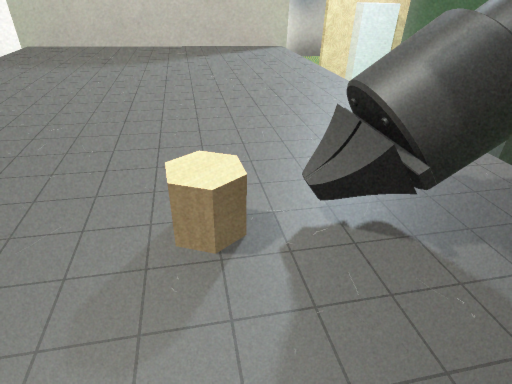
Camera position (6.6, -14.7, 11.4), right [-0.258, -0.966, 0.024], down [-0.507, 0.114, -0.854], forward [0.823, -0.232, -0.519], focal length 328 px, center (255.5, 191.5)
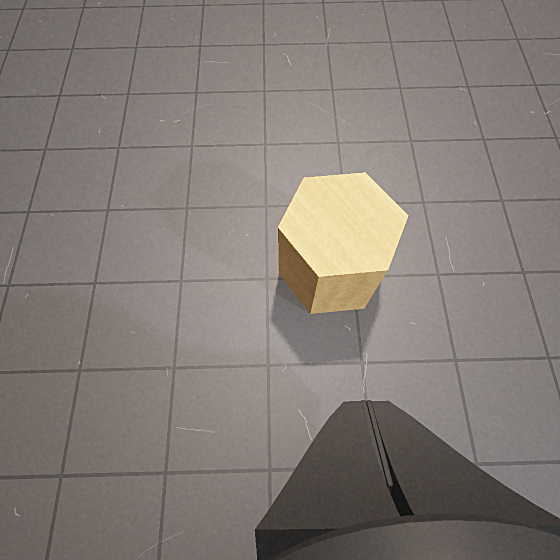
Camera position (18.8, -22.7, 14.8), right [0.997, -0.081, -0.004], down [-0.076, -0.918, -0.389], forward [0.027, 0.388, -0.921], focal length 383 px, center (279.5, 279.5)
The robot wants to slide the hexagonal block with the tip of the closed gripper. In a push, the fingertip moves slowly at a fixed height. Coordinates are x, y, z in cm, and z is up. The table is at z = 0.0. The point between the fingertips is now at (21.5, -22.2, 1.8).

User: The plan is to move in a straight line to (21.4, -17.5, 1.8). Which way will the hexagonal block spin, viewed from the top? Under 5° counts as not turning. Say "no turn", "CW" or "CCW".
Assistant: no turn

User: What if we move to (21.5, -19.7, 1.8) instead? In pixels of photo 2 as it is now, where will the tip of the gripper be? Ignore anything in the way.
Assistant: (351, 338)
